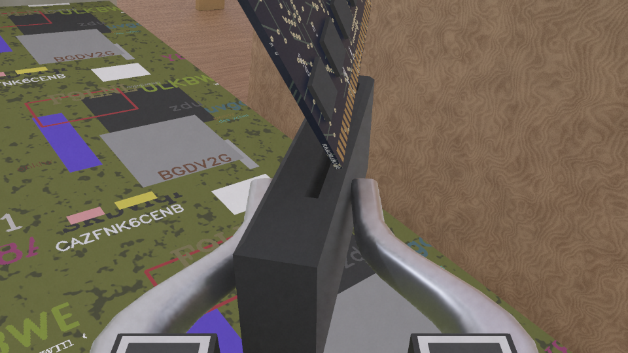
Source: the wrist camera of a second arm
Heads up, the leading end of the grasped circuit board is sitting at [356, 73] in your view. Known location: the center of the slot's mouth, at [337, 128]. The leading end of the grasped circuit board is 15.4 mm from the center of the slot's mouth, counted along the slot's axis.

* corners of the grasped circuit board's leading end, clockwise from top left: [366, 7], [371, 6], [343, 164], [336, 166]
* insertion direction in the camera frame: [-0.01, 0.84, 0.54]
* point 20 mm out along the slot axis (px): [340, 54]
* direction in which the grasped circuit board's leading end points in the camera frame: [0.41, 0.64, 0.65]
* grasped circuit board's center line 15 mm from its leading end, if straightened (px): [360, 11]
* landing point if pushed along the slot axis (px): [353, 129]
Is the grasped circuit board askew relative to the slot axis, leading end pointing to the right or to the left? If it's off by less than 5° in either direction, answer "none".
right
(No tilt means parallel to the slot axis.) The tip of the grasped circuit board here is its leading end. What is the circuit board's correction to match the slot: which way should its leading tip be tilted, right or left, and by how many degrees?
Left, 23 degrees
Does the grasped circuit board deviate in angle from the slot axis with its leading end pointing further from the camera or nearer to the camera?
further
